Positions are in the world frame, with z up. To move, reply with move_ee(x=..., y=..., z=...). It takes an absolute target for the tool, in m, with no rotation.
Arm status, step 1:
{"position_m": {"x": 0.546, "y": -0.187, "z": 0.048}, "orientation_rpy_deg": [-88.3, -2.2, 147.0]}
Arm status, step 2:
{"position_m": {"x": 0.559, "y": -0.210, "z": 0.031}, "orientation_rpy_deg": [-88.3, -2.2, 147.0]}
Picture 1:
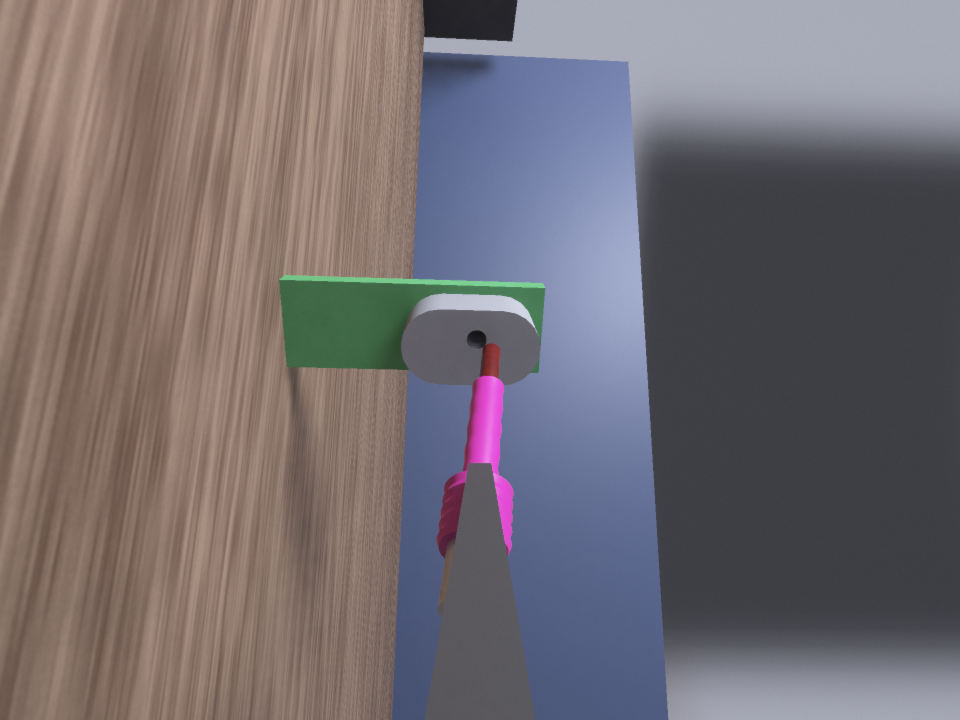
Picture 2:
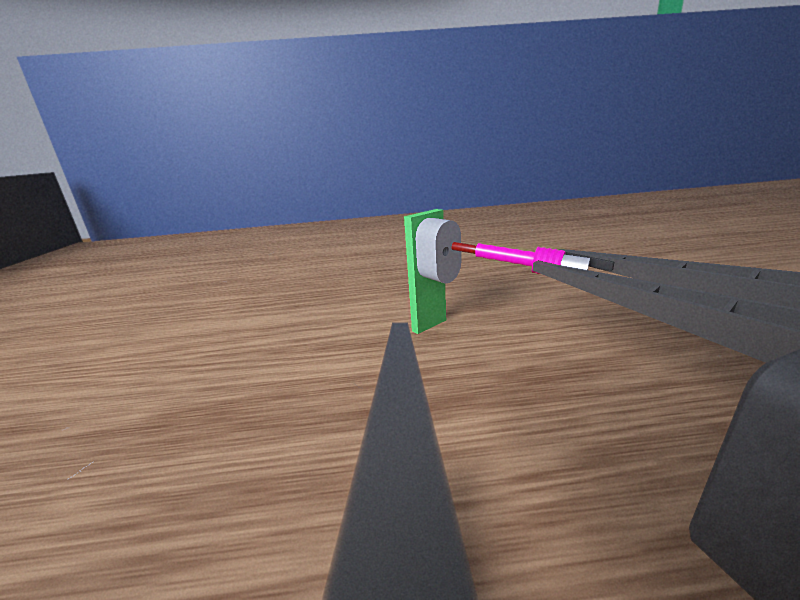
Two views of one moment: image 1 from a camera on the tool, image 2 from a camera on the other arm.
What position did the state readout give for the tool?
{"x": 0.559, "y": -0.210, "z": 0.031}

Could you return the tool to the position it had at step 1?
move_ee(x=0.546, y=-0.187, z=0.048)
